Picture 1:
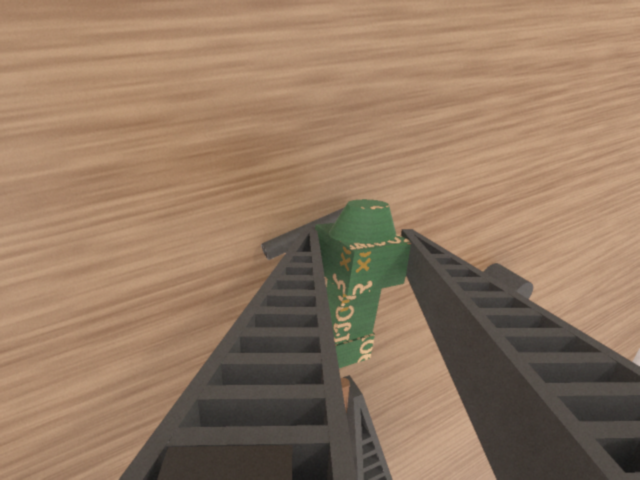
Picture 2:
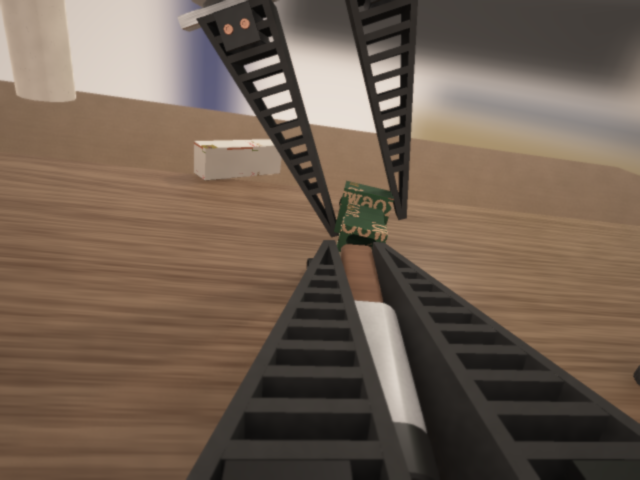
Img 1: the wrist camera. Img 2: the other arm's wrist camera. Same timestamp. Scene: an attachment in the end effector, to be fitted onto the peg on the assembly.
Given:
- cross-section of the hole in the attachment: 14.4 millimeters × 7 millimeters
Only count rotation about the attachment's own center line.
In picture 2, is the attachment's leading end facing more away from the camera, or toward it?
Toward

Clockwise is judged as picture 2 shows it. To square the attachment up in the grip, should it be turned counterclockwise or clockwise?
Counterclockwise

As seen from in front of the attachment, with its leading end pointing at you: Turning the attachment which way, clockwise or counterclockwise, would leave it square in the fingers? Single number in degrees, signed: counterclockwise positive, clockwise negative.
+28
